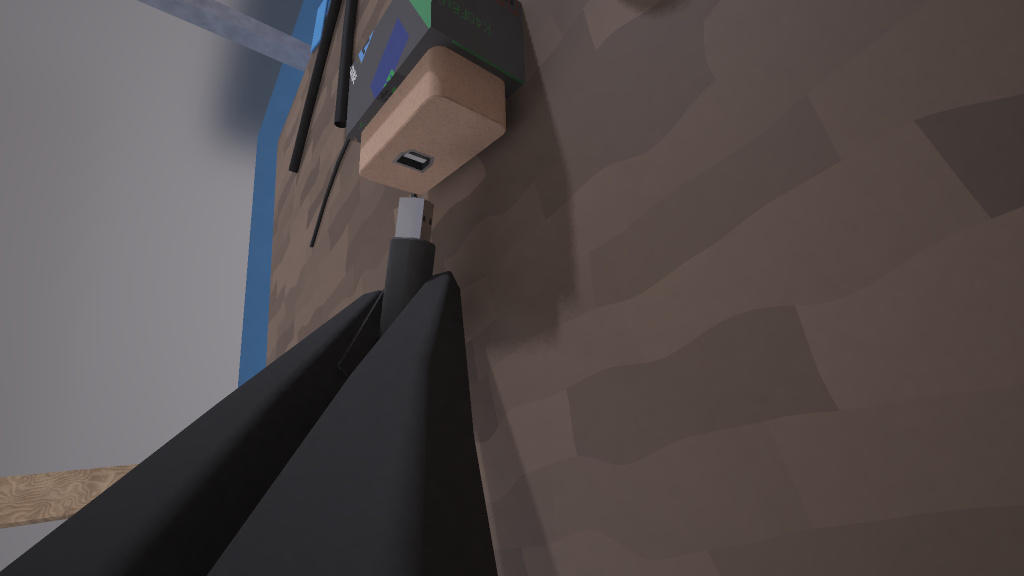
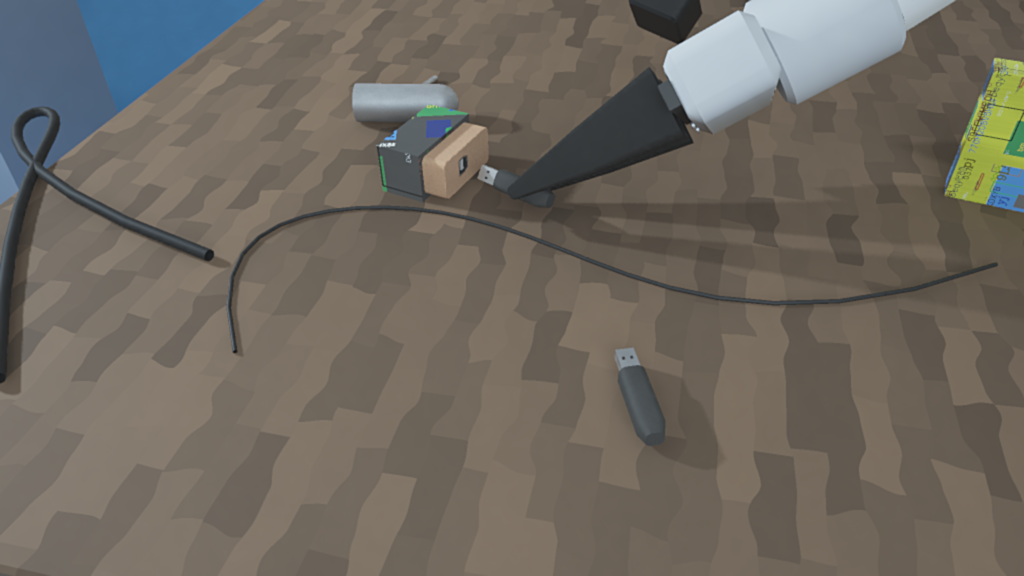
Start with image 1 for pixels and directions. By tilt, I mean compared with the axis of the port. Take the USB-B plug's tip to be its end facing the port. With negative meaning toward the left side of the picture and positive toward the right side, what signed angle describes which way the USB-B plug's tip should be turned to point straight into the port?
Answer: -5°

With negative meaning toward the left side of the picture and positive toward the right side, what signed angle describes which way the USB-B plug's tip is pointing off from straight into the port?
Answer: +5°

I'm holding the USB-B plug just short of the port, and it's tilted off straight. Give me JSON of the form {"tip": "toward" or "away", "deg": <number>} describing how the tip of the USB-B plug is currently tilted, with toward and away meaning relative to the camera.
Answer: {"tip": "toward", "deg": 10}

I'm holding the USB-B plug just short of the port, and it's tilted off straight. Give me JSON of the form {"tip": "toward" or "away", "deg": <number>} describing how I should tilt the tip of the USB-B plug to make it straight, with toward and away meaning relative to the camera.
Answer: {"tip": "away", "deg": 10}

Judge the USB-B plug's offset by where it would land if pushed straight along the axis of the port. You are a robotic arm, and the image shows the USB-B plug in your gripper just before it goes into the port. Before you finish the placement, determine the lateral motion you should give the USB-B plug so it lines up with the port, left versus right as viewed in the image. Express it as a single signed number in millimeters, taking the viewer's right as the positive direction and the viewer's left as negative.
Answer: -1.2 mm
